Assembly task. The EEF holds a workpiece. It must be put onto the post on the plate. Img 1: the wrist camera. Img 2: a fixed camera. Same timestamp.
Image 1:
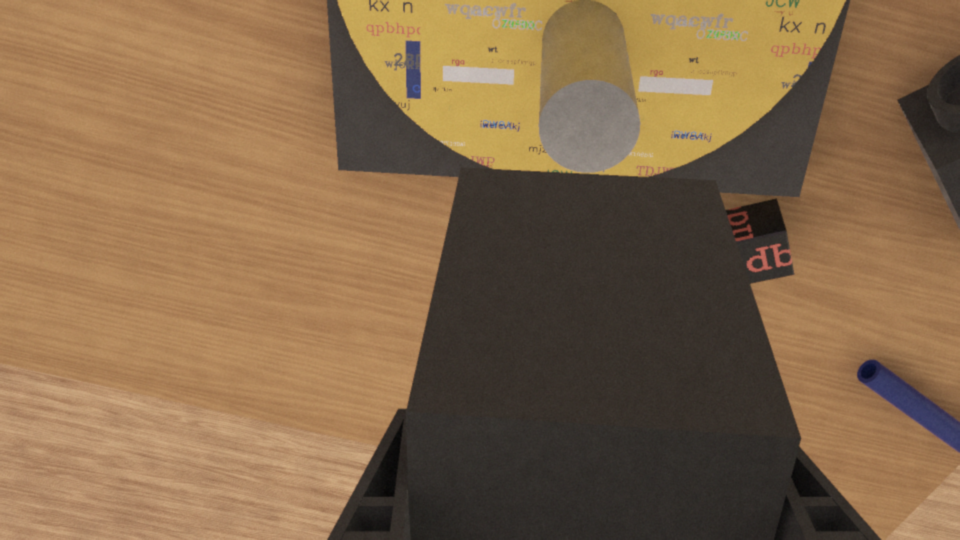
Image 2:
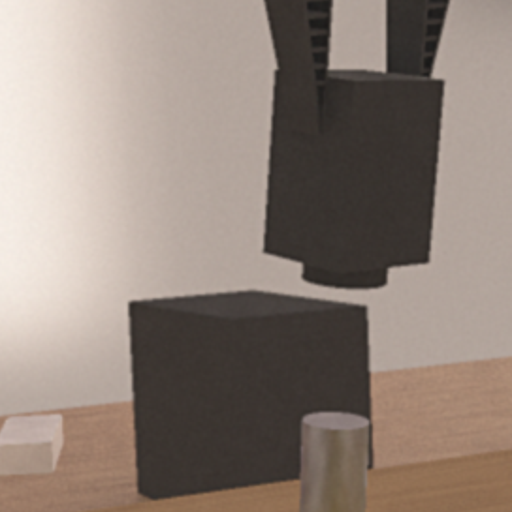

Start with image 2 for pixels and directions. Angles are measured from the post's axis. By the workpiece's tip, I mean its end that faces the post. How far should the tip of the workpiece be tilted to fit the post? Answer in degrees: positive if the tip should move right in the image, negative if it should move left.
+2°
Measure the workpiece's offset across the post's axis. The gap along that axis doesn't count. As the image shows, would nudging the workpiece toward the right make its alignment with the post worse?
Yes
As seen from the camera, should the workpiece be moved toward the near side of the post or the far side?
near
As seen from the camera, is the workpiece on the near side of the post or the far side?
far
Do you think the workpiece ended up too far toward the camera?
No
